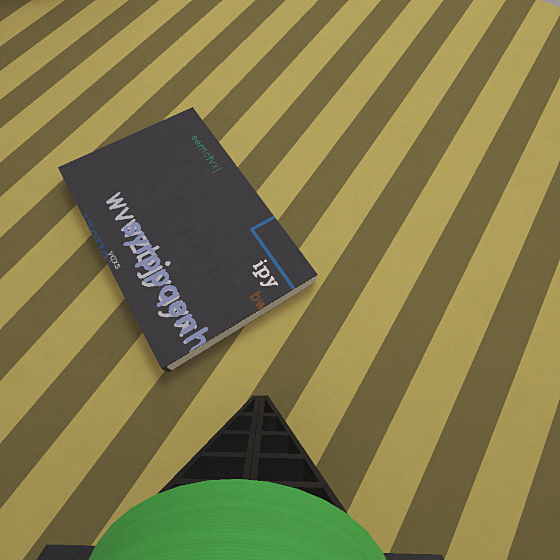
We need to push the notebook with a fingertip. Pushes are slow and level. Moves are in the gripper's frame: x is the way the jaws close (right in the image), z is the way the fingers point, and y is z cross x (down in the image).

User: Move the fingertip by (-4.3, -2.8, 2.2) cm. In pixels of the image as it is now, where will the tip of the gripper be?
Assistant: (173, 322)

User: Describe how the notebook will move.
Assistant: It slides, and turns clockwise by about 10° (seen from above).

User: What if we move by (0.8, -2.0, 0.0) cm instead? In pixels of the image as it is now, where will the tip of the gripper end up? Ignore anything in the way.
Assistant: (279, 362)

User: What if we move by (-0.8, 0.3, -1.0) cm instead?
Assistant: (240, 423)

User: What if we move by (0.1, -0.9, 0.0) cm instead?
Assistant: (262, 386)

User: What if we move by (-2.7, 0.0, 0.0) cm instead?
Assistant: (198, 402)
